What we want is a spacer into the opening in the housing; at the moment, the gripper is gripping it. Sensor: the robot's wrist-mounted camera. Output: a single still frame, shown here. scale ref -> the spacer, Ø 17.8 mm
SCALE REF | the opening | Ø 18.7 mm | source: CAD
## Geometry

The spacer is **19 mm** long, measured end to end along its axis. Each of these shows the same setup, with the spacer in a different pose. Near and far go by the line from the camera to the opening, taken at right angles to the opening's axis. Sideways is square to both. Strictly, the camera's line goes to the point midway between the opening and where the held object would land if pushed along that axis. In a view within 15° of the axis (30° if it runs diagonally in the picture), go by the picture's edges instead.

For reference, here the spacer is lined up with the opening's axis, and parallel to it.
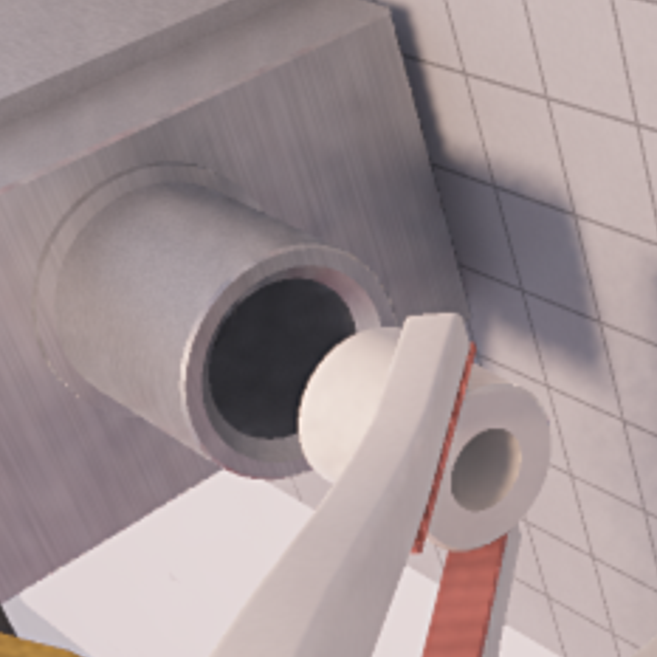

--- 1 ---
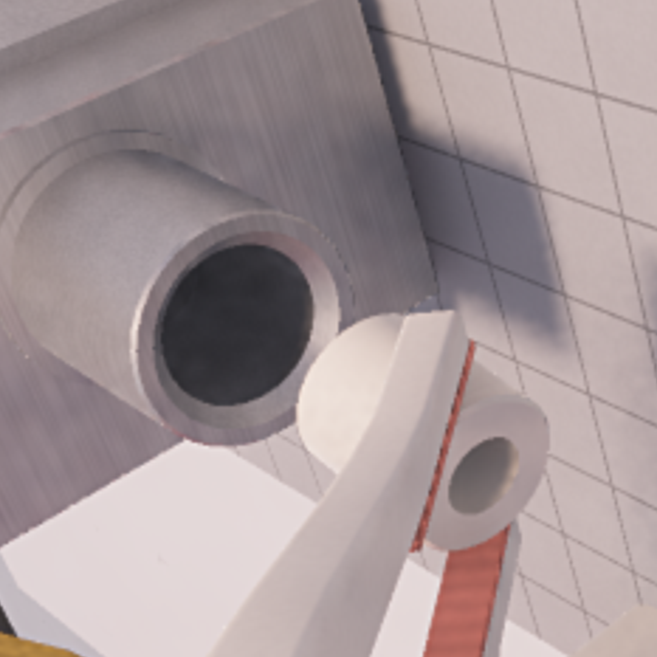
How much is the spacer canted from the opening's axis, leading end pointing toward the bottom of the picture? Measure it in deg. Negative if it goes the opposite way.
-6
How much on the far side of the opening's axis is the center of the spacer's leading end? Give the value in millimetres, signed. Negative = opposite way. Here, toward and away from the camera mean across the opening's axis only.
+2.6
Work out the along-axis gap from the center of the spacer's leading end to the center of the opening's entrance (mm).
18.8 mm

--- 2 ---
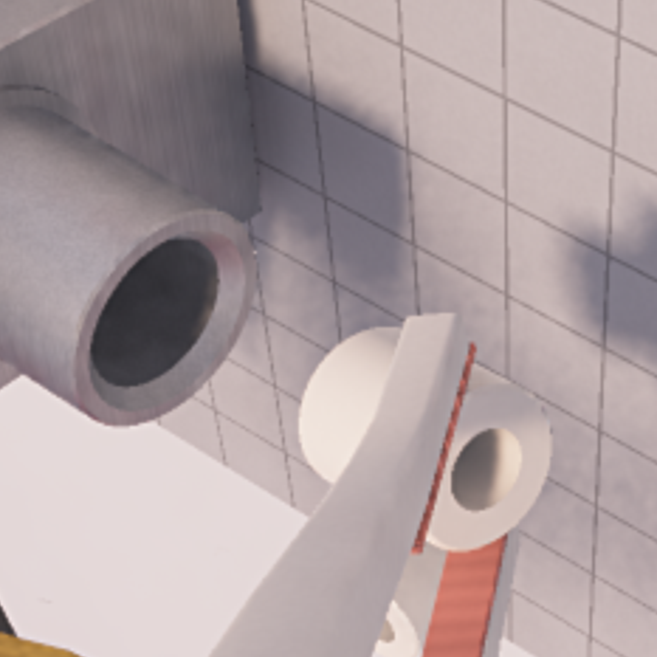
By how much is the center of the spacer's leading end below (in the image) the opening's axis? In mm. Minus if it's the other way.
-3.5
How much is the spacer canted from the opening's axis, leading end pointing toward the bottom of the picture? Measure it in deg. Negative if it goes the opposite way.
+2
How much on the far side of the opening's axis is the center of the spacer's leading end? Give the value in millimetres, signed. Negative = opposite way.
-4.6
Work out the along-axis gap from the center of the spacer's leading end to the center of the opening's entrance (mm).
29.2 mm

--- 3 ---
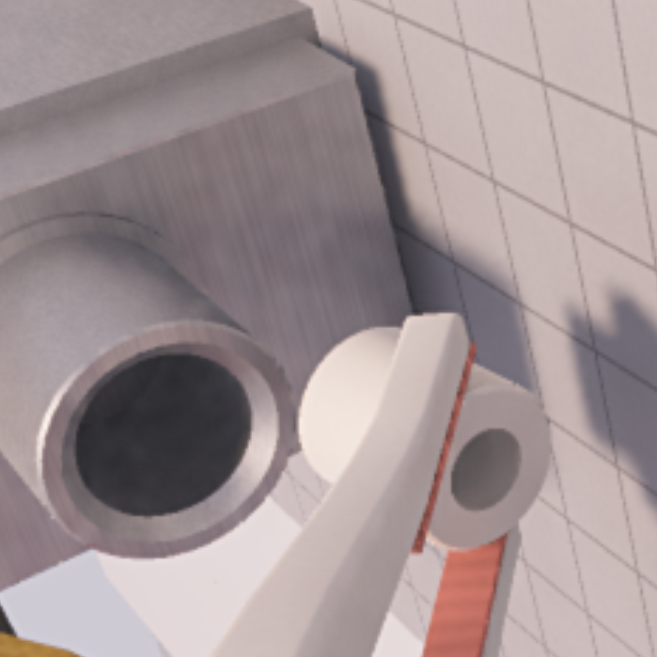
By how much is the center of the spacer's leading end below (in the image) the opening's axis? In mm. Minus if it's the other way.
-16.6
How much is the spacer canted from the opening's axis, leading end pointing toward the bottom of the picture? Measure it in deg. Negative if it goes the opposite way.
+8
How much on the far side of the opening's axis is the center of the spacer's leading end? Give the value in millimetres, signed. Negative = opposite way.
+7.0
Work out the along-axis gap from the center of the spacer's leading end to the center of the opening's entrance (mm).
9.9 mm

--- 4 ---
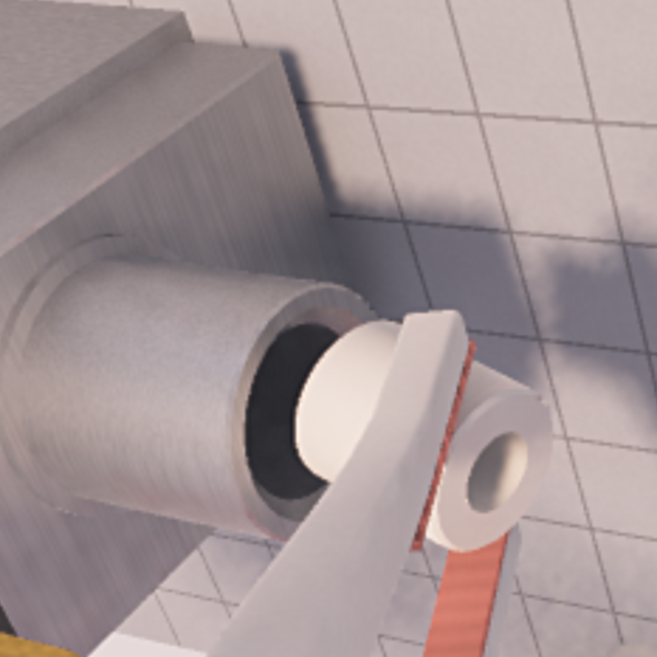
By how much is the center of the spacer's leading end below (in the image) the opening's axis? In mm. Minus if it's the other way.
-2.2
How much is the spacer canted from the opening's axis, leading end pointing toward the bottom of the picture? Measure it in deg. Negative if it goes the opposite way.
-14
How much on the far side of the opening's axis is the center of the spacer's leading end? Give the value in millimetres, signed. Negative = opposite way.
+1.0
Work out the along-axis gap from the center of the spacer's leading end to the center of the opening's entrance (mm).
4.2 mm

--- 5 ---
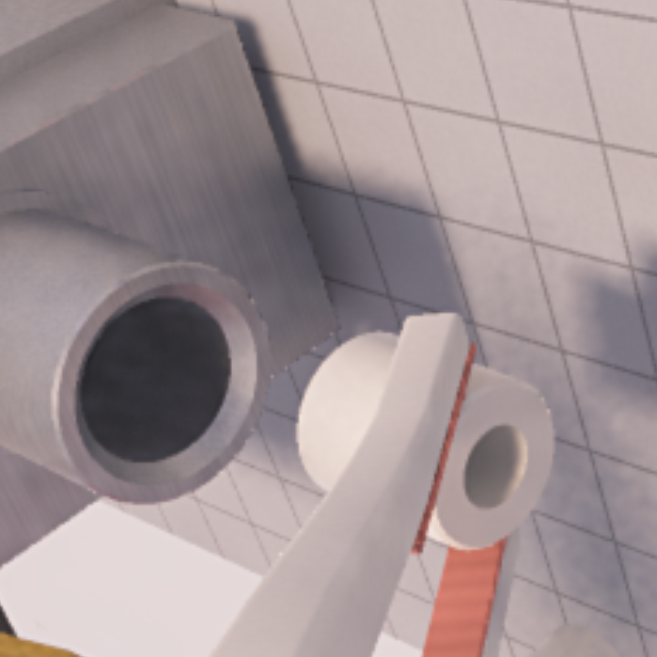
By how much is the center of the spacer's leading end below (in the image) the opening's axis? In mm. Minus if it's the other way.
-5.1
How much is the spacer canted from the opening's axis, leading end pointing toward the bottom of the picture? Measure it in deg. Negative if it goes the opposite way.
0
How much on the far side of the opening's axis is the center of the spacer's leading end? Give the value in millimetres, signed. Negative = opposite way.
+5.5
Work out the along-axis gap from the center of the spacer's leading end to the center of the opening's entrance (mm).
22.9 mm

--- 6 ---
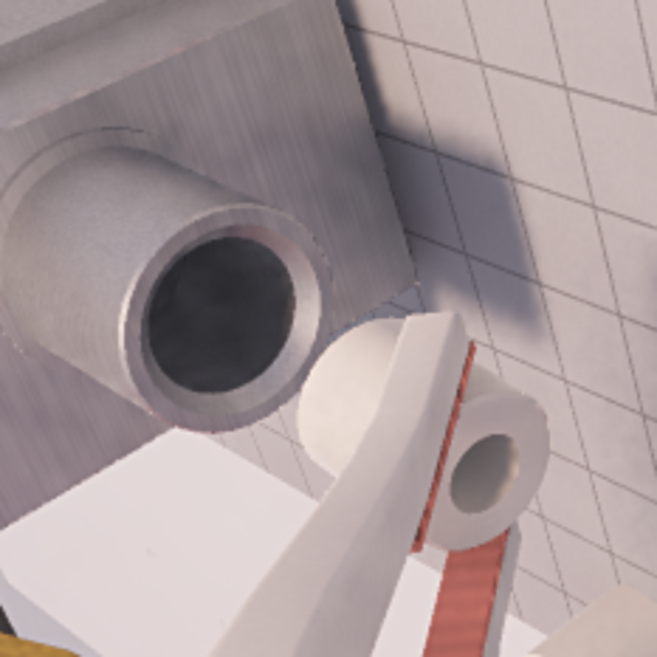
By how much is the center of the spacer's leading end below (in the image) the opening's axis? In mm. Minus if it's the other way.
+0.1
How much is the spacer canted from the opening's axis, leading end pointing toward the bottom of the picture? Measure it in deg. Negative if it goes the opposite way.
-4
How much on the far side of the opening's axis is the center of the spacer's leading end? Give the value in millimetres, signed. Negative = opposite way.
-0.1
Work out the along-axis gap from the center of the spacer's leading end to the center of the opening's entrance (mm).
26.2 mm

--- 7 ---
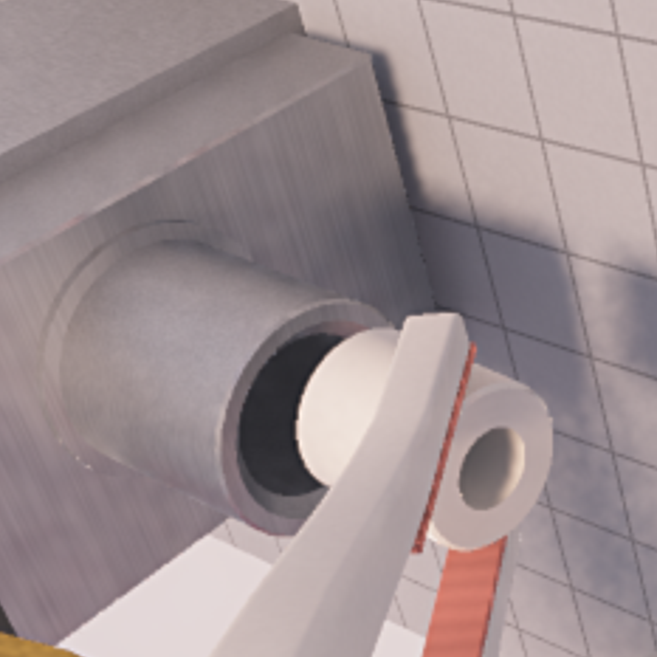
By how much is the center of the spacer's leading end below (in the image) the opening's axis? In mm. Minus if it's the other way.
-3.0
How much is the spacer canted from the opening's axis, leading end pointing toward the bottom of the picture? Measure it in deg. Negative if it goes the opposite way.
-2
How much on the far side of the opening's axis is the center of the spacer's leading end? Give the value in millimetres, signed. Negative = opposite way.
-4.1
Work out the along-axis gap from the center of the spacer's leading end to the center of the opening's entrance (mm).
9.3 mm
